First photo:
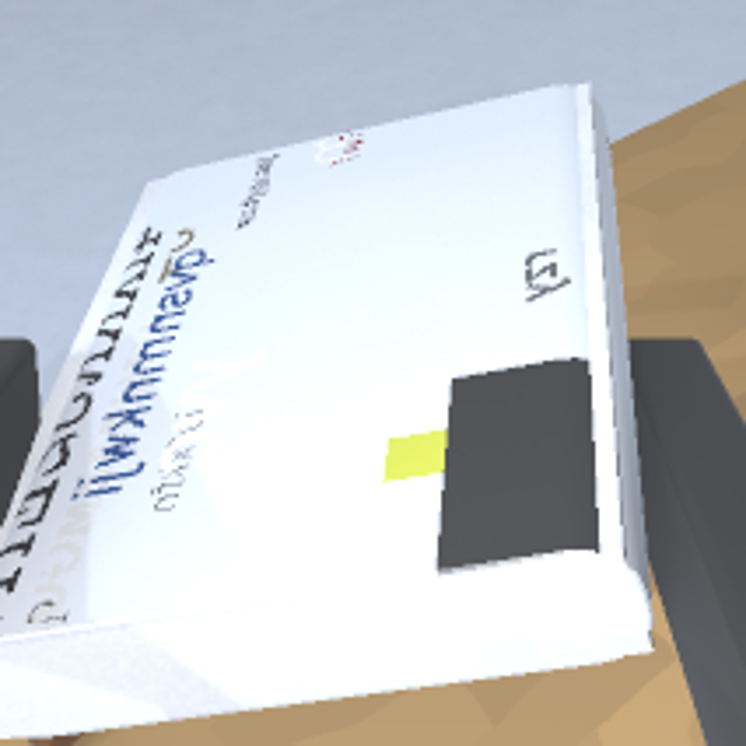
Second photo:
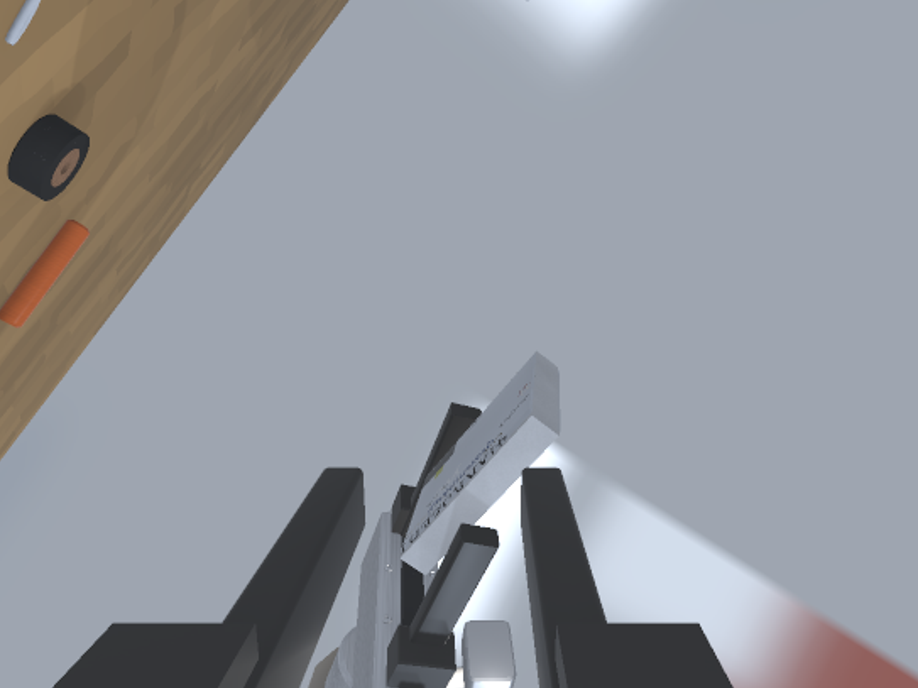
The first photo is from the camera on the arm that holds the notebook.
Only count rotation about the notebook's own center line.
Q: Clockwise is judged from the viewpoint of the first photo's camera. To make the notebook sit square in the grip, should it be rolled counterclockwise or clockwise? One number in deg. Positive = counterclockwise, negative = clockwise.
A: -16.8
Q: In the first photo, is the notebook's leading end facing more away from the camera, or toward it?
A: Away
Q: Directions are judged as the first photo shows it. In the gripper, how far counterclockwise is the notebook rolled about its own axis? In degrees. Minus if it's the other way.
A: 16.8
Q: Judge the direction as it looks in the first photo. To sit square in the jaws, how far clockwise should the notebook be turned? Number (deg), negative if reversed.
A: 16.8
